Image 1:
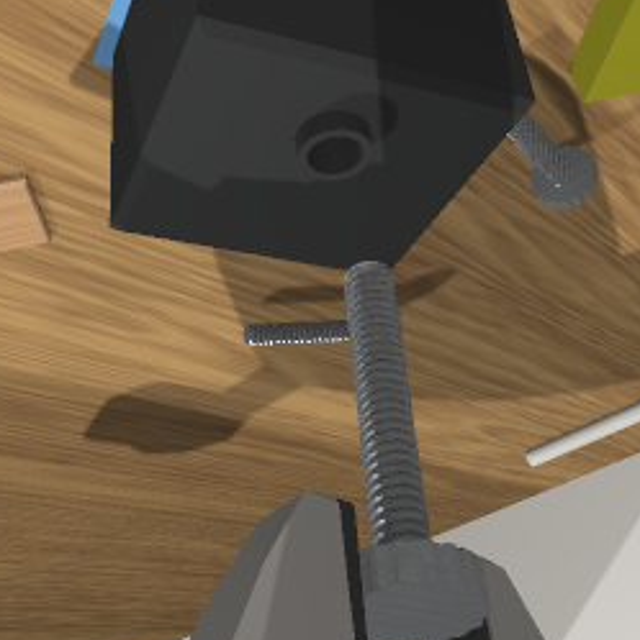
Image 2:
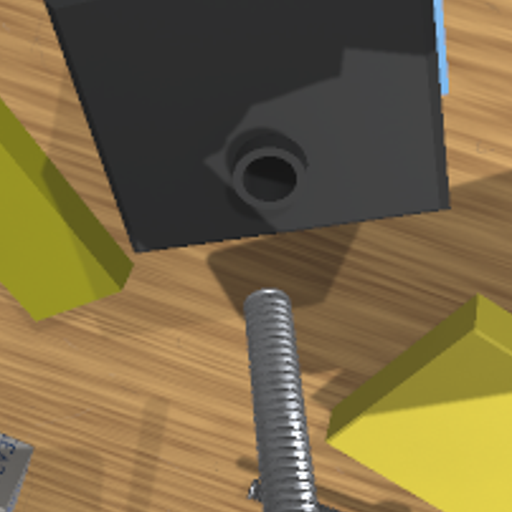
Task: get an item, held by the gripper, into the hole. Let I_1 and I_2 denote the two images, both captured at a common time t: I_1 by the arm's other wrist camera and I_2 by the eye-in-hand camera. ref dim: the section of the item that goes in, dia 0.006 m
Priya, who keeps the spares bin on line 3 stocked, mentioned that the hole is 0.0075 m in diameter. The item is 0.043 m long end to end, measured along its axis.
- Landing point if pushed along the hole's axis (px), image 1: [347, 138]
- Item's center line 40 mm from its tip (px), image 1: [406, 585]
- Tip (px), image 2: [267, 303]
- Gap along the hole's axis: 22.1 mm
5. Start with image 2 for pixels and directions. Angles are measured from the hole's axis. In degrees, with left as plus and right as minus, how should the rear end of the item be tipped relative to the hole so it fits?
+7.6°
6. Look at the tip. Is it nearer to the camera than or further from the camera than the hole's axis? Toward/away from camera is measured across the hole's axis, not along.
Further
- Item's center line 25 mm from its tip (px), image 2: [286, 473]
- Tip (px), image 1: [367, 276]
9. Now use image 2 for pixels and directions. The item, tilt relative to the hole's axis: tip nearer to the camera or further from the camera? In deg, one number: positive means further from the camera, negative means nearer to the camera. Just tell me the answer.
-6.2
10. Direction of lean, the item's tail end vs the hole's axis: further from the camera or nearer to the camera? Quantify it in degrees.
Further, 6.2°
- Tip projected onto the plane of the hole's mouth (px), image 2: [273, 200]
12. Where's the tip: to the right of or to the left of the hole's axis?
Right
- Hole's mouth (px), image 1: [335, 156]
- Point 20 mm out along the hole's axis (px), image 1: [352, 278]
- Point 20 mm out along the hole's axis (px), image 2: [262, 269]
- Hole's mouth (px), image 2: [269, 179]
